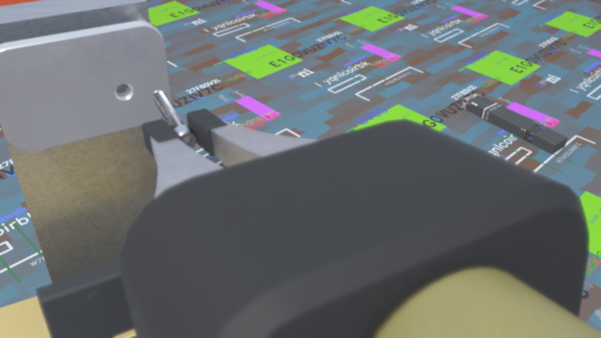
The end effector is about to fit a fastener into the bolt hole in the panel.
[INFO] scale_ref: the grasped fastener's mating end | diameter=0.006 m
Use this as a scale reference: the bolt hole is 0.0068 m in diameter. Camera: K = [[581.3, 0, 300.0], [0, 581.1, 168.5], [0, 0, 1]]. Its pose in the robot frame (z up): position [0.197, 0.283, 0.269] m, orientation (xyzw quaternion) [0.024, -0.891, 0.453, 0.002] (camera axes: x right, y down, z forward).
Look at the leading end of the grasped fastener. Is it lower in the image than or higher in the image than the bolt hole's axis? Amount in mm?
Higher, 0.8 mm
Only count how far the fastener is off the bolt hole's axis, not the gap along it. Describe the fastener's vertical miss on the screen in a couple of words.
Too far up
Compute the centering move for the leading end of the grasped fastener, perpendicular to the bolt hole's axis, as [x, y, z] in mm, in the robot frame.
[10.5, 6.4, -1.2]
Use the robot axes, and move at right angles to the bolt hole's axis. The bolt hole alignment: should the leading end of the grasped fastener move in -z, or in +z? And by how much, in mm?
-z, 1.2 mm
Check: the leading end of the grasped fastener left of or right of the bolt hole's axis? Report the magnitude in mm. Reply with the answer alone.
Right, 12.3 mm
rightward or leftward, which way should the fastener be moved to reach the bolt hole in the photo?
leftward
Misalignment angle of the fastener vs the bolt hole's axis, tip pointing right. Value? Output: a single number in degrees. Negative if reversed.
3.0
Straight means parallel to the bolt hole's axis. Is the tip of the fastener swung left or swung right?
It's swung right.
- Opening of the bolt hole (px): (124, 91)
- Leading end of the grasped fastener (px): (158, 95)
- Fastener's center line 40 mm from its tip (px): (185, 140)
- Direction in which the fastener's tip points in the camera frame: [-0.44, -0.53, 0.72]
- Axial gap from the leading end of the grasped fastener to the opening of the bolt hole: 12.4 mm
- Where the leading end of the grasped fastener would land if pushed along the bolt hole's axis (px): (150, 83)
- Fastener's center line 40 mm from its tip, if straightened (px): (190, 139)
